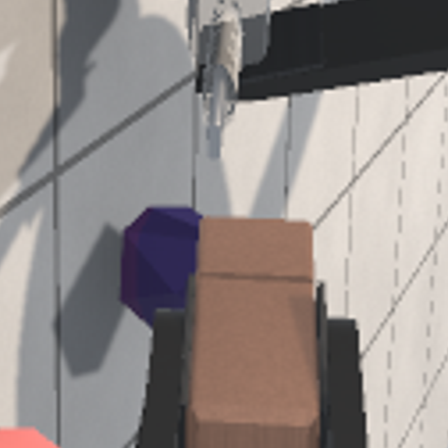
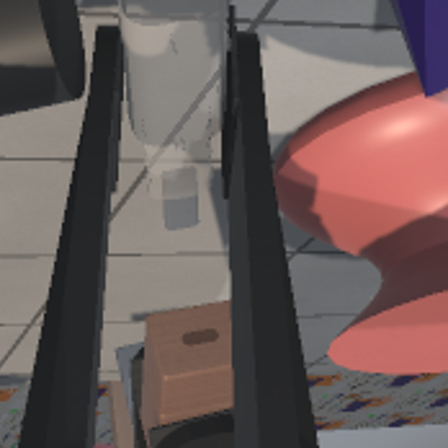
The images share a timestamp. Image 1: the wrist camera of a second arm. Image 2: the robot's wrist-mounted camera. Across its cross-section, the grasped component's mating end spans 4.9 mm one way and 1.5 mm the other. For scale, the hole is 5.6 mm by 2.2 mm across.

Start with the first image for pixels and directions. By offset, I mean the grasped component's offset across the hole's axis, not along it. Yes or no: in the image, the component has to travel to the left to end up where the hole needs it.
No
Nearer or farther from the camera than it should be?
nearer
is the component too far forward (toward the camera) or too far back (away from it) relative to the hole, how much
too far forward, 2.8 mm
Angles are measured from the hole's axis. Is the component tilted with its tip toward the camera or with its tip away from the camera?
It's tilted 5° with its tip away from the camera.
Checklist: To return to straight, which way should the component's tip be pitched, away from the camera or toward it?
The tip should be pitched 5° toward the camera.
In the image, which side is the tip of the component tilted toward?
Left
